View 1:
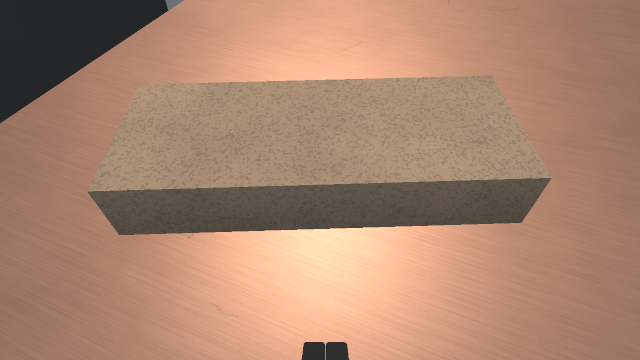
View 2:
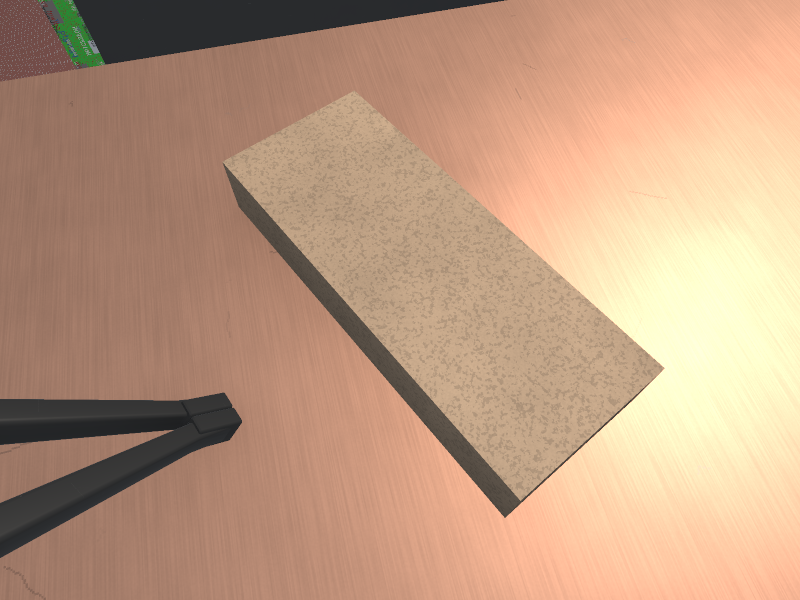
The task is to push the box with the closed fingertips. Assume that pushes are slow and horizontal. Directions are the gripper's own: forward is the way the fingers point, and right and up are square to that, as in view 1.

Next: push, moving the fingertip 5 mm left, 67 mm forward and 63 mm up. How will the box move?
It slides along with almost no turn.
